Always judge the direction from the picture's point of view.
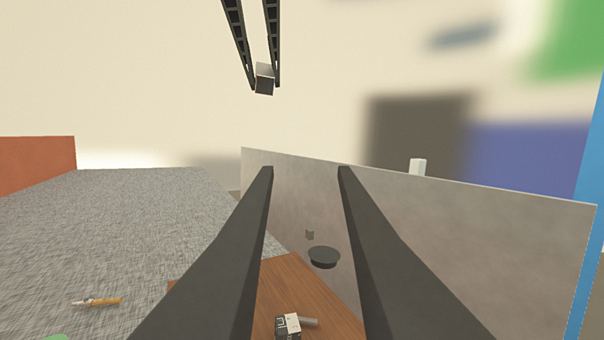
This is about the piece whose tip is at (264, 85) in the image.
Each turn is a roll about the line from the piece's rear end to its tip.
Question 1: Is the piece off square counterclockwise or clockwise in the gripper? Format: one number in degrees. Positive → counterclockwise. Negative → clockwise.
-17
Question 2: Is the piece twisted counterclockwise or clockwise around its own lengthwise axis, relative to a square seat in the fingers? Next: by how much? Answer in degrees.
Clockwise, 17°
